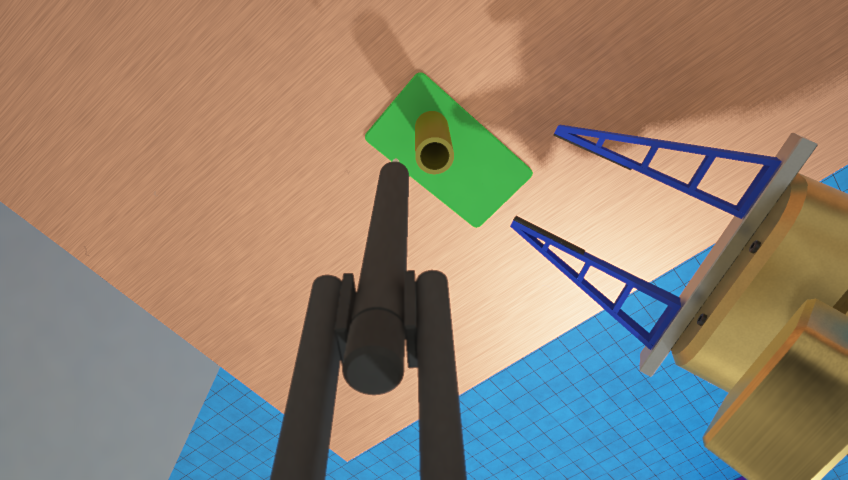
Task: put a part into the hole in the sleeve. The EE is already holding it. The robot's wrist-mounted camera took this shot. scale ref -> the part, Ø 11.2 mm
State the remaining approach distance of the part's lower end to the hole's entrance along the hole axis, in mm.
7.1 mm
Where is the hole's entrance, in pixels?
(434, 156)
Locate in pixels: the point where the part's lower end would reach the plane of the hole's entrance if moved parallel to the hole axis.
(396, 153)
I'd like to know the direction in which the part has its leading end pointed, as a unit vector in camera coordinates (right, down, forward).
[-0.02, -0.42, 0.91]
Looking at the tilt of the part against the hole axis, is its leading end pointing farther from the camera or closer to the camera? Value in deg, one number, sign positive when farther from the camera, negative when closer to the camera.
4
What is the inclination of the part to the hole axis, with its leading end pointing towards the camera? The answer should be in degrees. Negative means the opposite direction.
-4
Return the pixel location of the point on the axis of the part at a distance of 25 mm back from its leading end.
(394, 178)
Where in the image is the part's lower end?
(396, 159)
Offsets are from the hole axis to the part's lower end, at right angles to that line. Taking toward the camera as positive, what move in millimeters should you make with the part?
-1.3 mm
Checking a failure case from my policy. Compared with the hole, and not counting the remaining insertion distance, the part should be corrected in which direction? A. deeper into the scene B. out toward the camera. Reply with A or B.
A
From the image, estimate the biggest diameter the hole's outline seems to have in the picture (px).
29
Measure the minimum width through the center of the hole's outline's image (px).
28
